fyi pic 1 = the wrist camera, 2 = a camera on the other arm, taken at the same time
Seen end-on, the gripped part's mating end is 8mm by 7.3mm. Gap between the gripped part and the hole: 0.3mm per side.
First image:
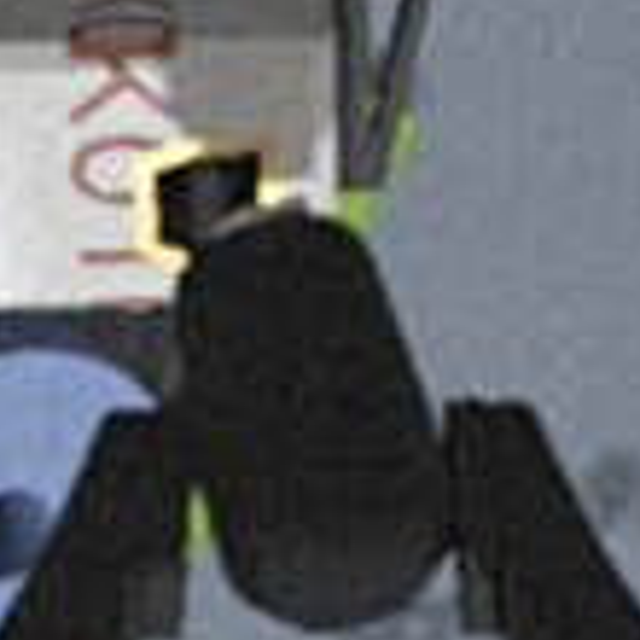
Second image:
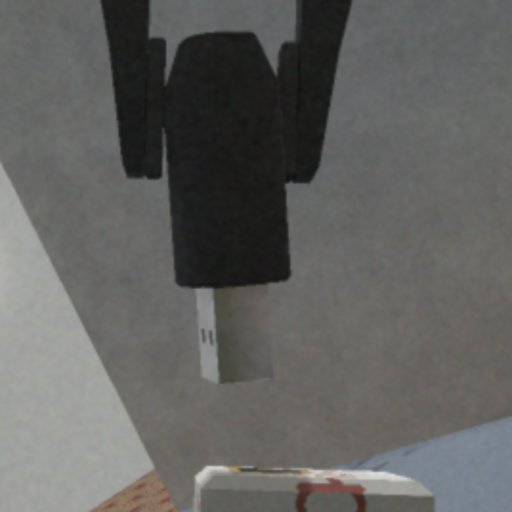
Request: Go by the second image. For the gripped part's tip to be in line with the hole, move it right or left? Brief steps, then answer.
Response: Tip at (238, 379), hole at (270, 471)
Gap along the axis ≈ 11.3 mm
Pushed straight in, it lands at (236, 470)
Its miss has a component of 34.1 px left
Scale that way ≈ 8.04 px/mm
Offset = 34.1 / 8.04 = 4.2 mm
=> right

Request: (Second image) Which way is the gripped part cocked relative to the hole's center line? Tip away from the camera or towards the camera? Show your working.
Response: If it were straight, the gripped part would be seen about 92° from end-on
It's seen about 82° from end-on
Its rear end leans 92 - 82 = 10° towards the camera, so its tip points away from the camera
=> away

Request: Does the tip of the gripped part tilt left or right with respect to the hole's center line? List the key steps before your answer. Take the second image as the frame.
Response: Tip at (238, 379)
30 mm back along its center line: (222, 137)
If it were straight, that would be at (244, 143)
The difference has a component of 20.9 px left
At about 8.03 px/mm, that's 20.9 / 8.03 = 2.6 mm
Its rear end leans asin(2.6 / 30) = 5° that way, so its tip points right
=> right

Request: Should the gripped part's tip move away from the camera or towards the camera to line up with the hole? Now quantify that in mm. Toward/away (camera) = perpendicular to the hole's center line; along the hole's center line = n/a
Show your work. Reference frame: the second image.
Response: The second image: tip at (238, 379), hole at (270, 471)
The first image: tip at (267, 259), hole at (208, 206)
Let g be the gap along the axis, d the offset away from the second image's camera, and s the offset to the right in the second image
s ≈ -4.2 mm
In the second image it looks 11.2 mm out along the axis: 1.0 g + 0.05 d = 11.2
In the first image it looks 3.3 mm out along the axis: 0.47 g + 0.88 d + 0.01 s = 3.3
Solving: g = 11.3 mm, d = -2.2 mm
=> away, 2.2 mm

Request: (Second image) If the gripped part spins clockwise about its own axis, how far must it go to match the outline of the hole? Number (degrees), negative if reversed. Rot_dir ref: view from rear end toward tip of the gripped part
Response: 13

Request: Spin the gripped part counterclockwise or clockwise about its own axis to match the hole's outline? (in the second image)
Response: clockwise
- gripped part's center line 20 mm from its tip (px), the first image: (297, 375)
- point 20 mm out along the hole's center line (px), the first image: (197, 353)
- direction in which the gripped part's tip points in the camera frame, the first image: [-0.12, -0.26, 0.96]
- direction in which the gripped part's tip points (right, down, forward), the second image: [0.07, 0.99, 0.08]
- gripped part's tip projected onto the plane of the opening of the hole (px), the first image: (269, 181)

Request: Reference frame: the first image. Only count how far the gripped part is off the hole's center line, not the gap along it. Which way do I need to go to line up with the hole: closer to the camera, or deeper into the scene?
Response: Deeper into the scene.

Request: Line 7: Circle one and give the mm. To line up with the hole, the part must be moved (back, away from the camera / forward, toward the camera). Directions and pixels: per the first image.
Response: Back, away from the camera, 2.2 mm
